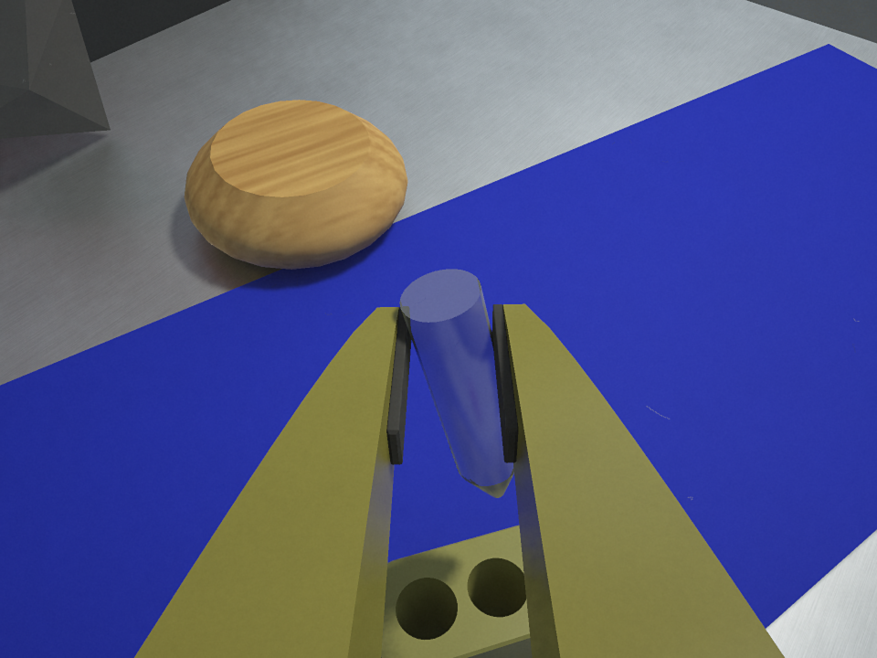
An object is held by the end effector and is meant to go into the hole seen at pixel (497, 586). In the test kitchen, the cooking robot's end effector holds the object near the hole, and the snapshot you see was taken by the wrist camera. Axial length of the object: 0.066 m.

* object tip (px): [497, 491]
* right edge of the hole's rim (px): [528, 589]
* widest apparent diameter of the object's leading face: 15 px
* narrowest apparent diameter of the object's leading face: 13 px
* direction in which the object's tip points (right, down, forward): [0.23, 0.74, 0.64]
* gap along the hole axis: 25.0 mm
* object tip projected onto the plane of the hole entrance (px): [494, 542]
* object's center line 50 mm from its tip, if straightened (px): [504, 350]
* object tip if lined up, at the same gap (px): [500, 537]
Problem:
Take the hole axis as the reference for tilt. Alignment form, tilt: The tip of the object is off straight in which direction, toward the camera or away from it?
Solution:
The tip is off straight by 2° away from the camera.
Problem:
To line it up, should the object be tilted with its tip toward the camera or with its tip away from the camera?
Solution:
Tilt it 2° with its tip toward the camera.
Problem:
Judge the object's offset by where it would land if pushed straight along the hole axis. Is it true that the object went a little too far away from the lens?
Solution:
Yes
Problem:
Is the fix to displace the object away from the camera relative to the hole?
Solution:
No
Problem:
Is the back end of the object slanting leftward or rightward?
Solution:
It slants leftward.
